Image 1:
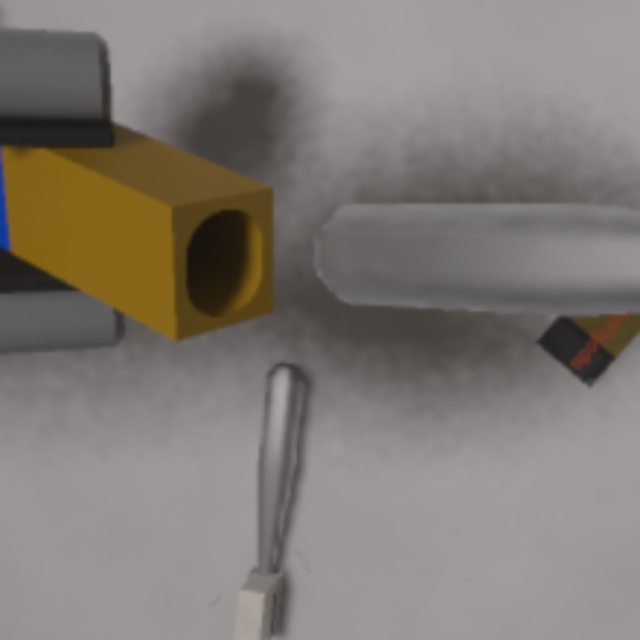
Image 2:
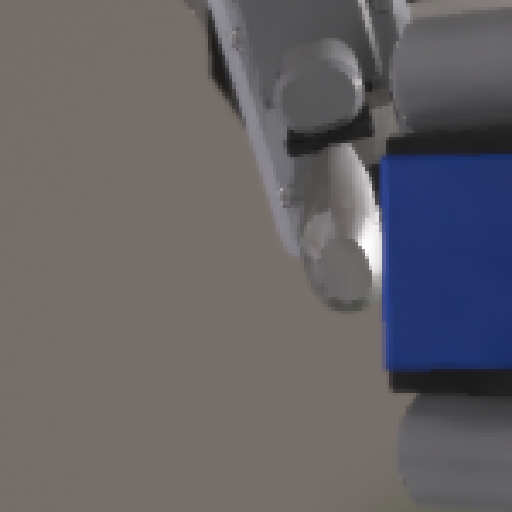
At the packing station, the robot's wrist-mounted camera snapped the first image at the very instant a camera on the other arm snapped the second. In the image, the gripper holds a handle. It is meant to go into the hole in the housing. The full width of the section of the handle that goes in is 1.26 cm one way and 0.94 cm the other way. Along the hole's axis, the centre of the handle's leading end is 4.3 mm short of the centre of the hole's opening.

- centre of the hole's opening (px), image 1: x=225, y=263
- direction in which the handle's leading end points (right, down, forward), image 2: [0.06, 0.31, -0.95]

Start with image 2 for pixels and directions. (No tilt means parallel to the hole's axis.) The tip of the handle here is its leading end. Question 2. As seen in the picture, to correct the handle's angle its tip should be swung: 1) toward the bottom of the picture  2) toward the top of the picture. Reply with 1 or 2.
2
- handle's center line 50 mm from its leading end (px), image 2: x=339, y=181
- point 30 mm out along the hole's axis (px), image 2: x=450, y=270
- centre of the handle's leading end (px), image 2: x=345, y=269
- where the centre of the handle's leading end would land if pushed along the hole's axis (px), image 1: x=309, y=243
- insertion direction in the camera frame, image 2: [-0.01, 0.04, -1.00]

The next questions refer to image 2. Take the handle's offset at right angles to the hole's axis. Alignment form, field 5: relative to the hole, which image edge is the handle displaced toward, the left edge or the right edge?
Left edge

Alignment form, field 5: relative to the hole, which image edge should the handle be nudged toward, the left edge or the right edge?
Right edge
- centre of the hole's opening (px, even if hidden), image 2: x=455, y=267
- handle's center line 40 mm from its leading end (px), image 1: x=588, y=260

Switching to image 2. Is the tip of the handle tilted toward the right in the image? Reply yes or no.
yes

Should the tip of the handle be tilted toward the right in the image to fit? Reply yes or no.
no

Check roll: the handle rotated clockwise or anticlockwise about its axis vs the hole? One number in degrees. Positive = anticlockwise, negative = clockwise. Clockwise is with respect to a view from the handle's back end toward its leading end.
-14

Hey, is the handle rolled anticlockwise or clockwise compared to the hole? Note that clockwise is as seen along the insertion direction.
clockwise
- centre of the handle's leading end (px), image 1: x=331, y=253
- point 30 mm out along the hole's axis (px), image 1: x=400, y=346
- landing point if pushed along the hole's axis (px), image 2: x=343, y=269
